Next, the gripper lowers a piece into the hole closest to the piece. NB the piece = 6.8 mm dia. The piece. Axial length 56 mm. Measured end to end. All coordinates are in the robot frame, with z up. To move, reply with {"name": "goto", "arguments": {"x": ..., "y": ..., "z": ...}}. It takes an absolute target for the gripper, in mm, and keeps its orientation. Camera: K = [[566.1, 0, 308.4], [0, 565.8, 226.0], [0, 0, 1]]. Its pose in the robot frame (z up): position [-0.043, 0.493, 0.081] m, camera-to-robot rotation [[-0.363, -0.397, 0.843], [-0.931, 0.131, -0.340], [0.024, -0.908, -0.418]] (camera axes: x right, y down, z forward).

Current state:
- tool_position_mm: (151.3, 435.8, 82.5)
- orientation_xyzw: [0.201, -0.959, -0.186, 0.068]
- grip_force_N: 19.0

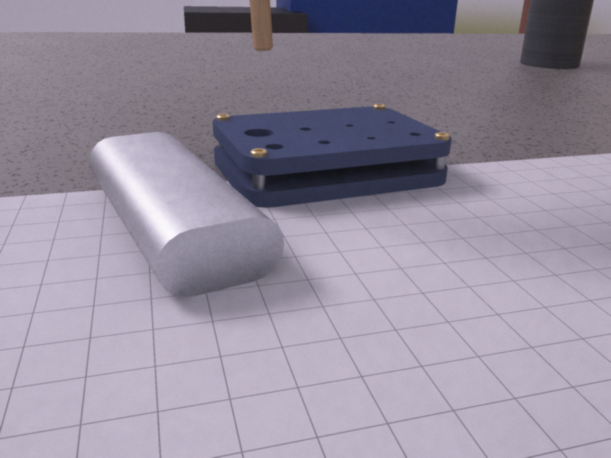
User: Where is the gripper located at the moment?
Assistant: (151.3, 435.8, 82.5)
